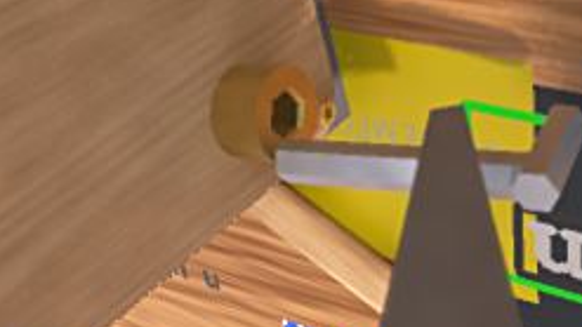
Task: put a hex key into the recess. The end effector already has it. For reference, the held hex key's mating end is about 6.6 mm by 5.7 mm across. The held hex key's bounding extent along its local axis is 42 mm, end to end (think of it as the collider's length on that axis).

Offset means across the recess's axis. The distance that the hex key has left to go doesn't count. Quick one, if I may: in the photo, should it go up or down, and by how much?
Up, 7 mm
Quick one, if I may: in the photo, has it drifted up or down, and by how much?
Down, 7 mm
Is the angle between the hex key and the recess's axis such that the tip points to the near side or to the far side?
near side
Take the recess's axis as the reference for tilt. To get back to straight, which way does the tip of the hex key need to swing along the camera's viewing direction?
Away from the camera
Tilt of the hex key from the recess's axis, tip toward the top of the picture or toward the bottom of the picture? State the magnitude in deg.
down, 2.3 deg
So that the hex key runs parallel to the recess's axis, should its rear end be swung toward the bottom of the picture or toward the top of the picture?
down
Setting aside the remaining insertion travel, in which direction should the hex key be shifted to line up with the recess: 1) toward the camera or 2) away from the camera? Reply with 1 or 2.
2
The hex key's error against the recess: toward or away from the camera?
Toward
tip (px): (284, 160)
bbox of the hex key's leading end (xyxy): [274, 139, 294, 181]
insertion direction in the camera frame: [-0.81, -0.08, 0.58]
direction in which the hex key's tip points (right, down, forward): [-0.89, -0.05, 0.45]
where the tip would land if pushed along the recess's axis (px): (275, 159)
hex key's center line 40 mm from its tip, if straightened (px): (531, 190)
